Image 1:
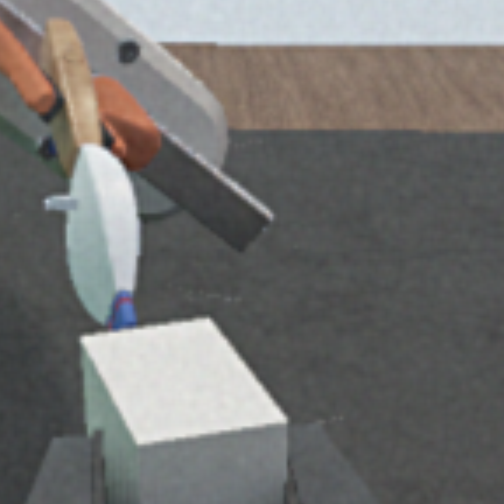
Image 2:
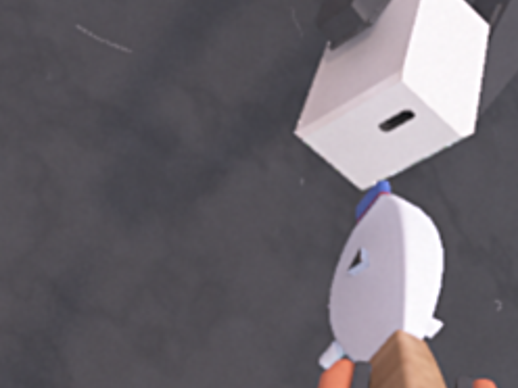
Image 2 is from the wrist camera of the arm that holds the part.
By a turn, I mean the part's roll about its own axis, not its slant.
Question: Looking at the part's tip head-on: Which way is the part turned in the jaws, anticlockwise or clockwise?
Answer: anticlockwise
